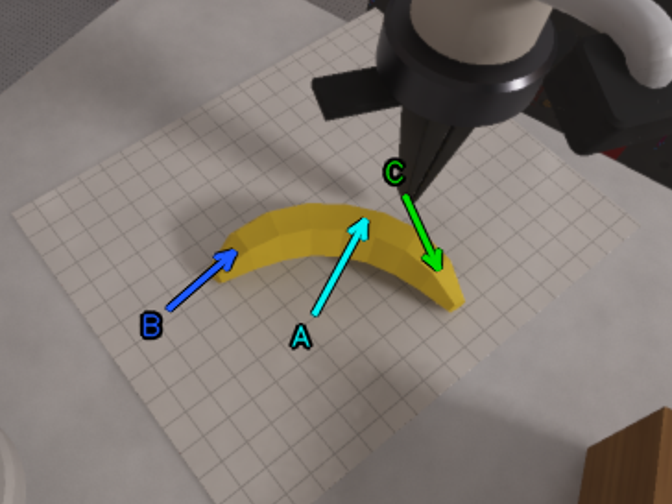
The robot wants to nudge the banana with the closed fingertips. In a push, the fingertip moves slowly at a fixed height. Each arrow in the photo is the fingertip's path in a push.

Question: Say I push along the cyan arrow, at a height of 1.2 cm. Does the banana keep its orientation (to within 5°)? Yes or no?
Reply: No
